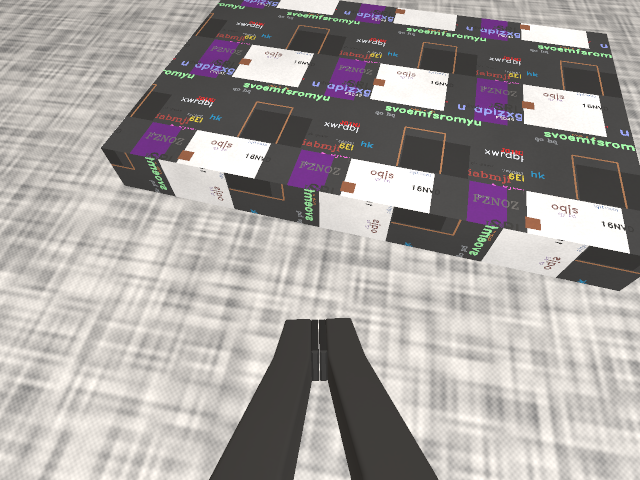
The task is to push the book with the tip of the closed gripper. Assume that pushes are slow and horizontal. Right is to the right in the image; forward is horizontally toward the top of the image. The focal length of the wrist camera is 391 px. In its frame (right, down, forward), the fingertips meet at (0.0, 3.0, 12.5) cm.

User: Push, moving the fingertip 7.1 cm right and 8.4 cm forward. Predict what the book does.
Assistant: It slides, and turns counterclockwise by about 25° (seen from above).
